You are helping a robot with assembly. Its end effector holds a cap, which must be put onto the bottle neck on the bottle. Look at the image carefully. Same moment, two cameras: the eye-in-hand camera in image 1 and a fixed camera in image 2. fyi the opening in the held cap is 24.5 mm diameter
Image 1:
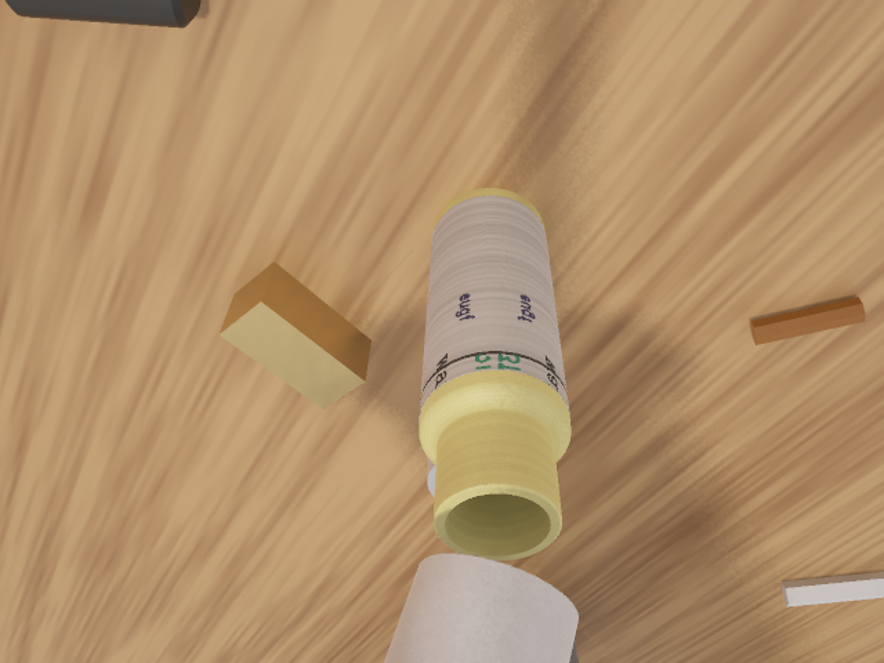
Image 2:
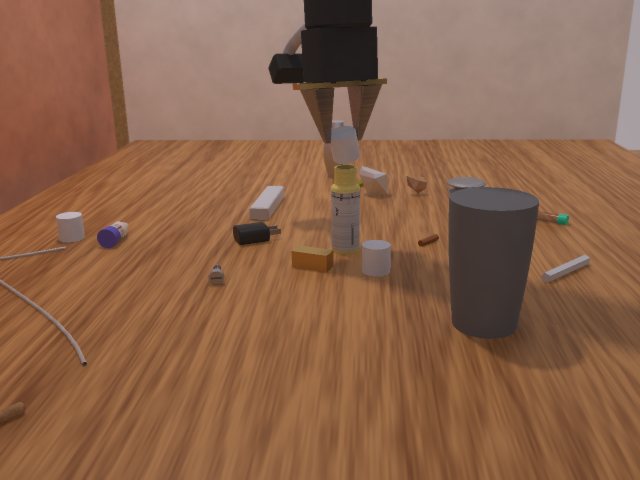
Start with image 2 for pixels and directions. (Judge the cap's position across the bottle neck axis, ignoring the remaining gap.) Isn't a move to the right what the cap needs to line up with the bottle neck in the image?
No
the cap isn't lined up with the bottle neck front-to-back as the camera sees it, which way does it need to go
back, away from the camera
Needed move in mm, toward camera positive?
-3.0 mm
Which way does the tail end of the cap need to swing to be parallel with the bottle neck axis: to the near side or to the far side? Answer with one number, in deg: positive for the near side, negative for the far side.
-17
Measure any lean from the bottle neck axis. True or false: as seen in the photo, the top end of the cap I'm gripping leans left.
True
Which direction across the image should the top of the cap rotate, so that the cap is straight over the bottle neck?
Right
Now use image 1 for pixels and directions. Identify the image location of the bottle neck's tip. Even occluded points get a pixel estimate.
[497, 526]
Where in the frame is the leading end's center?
[496, 593]
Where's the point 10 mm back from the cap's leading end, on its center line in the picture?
[480, 650]
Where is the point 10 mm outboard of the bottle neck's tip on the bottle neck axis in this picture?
[499, 575]
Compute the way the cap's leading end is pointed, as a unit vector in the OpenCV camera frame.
[0.32, -0.75, 0.59]
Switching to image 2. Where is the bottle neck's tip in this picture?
[345, 167]
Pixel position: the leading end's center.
[346, 157]
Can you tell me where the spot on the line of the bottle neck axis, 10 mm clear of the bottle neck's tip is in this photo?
[345, 157]
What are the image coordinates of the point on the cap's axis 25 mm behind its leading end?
[342, 136]
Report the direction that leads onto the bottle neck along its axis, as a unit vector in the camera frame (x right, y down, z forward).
[0.02, 0.95, 0.33]
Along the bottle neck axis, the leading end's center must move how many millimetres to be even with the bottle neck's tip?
11.4 mm
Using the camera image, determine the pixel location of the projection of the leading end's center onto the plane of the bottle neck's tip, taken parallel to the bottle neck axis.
[346, 167]
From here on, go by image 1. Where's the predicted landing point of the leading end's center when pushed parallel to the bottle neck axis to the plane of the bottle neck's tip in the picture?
[495, 536]
